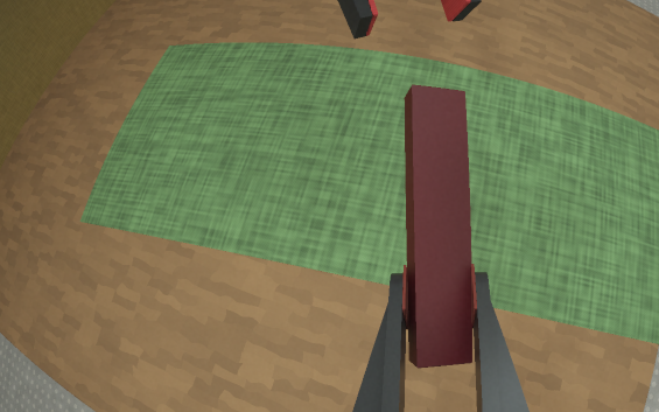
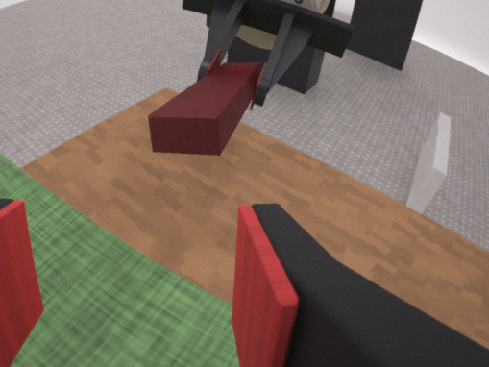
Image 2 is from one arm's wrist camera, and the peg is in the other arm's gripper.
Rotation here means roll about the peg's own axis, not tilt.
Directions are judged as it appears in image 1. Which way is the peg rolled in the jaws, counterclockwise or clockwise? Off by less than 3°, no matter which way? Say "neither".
Clockwise
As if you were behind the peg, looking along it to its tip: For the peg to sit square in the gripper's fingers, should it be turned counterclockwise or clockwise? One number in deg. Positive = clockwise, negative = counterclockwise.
-19
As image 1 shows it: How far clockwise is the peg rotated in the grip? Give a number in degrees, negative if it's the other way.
19
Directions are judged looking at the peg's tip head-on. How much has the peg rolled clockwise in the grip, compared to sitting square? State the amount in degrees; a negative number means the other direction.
-19
